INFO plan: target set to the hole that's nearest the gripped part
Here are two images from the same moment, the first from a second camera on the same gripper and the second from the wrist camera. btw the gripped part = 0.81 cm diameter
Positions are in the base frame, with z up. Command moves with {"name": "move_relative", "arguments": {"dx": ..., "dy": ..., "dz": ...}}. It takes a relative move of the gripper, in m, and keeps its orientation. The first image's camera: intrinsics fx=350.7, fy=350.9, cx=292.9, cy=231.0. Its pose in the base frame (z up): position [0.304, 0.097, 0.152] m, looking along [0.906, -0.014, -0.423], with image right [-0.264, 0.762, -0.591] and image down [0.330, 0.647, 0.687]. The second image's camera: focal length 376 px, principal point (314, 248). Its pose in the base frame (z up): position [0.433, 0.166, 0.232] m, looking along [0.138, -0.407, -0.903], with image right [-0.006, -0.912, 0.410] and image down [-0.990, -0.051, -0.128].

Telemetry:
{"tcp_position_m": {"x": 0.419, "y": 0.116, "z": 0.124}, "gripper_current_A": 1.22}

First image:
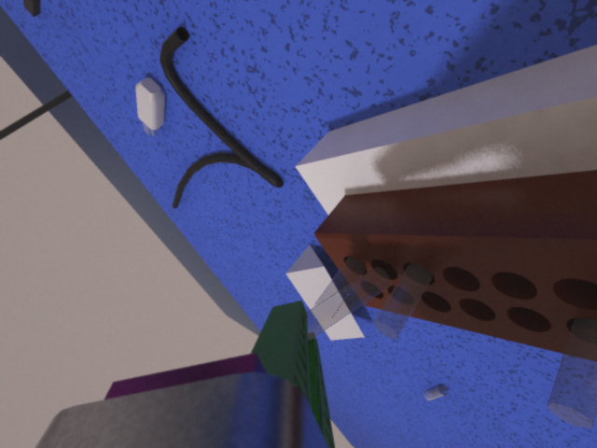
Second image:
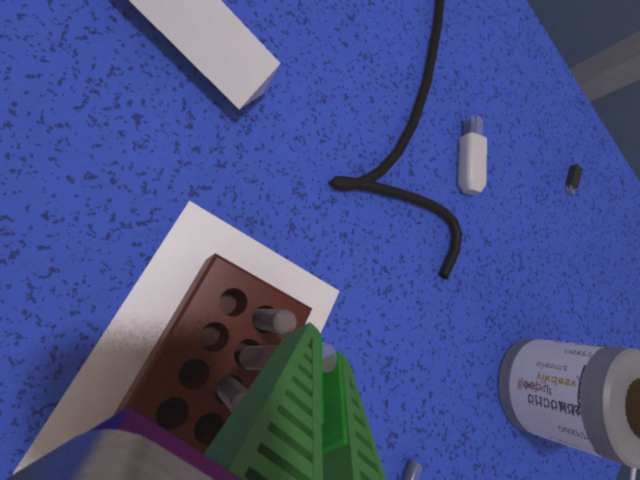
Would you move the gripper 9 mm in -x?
{"name": "move_relative", "arguments": {"dx": -0.009, "dy": 0.000, "dz": 0.000}}

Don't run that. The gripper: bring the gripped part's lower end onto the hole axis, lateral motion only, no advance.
{"name": "move_relative", "arguments": {"dx": 0.001, "dy": -0.001, "dz": 0.000}}
